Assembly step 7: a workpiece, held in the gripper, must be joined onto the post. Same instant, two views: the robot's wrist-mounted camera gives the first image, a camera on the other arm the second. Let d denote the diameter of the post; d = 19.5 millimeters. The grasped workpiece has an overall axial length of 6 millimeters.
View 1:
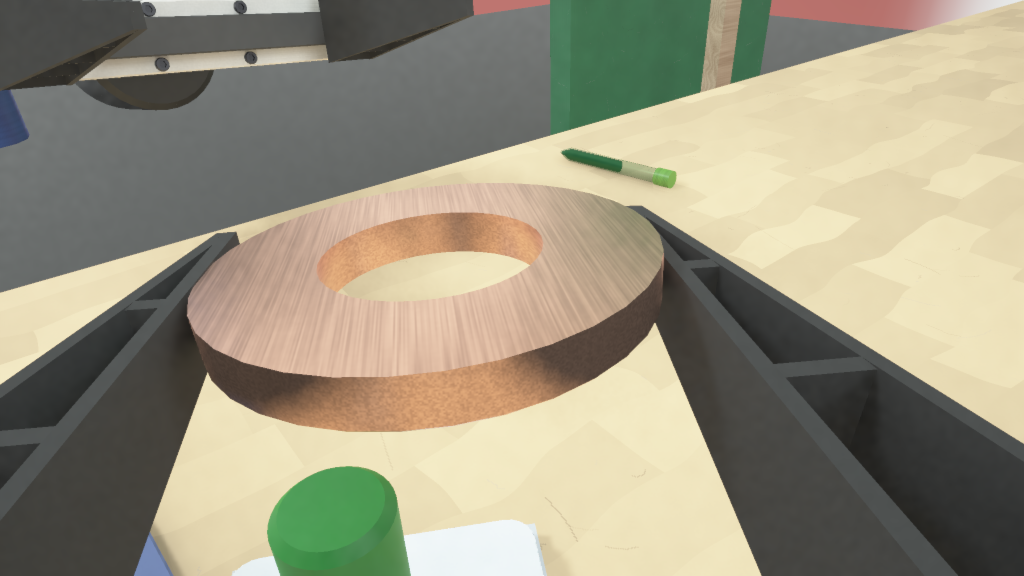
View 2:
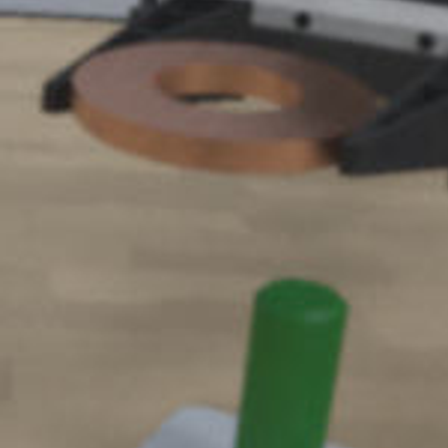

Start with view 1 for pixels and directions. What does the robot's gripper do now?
Tilt the workpiece's top 6° towards the camera, pivoting on its leading end. Shift the workpiece 19.7 mm left. Then push it straight on.
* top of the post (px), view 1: (331, 506)
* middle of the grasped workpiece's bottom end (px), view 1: (437, 293)
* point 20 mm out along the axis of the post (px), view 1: (305, 406)
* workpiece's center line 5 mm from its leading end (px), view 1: (432, 259)
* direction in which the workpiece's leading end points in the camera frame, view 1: [0.08, 0.90, 0.43]
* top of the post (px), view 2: (302, 293)
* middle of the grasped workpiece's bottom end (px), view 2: (223, 116)
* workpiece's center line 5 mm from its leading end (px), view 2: (225, 92)
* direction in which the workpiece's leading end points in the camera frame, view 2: [-0.03, 0.88, 0.47]
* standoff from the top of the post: 33.4 mm
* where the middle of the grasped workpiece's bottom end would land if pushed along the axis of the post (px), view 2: (207, 276)
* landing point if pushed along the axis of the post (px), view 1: (457, 471)
